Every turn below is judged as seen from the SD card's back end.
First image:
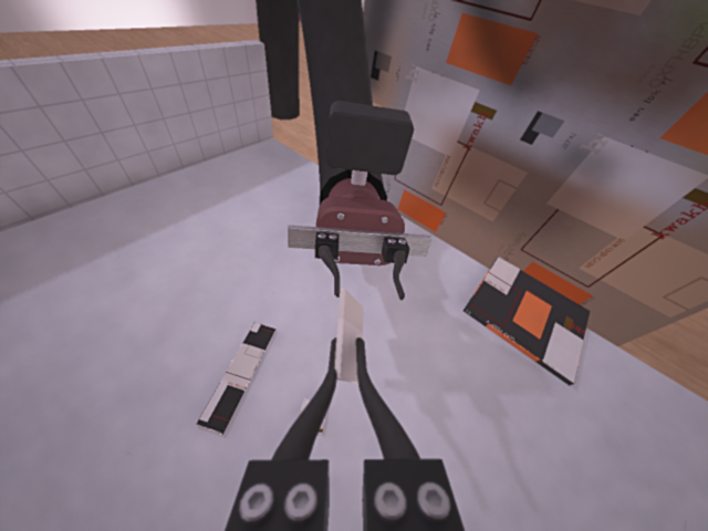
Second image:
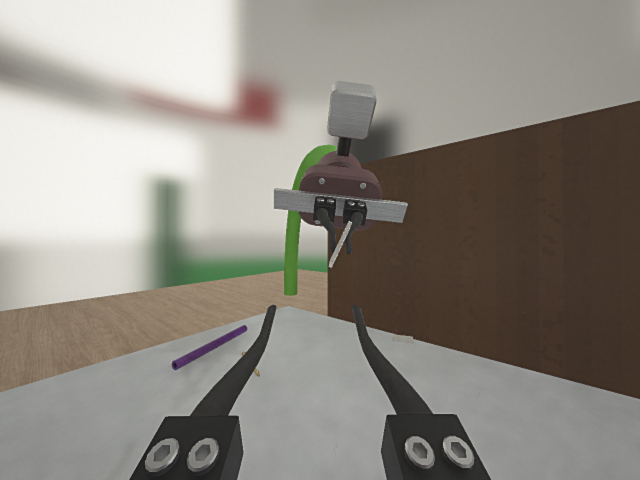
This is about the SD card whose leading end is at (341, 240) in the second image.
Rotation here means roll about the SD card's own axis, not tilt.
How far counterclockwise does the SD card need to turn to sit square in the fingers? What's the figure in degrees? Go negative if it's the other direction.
-20
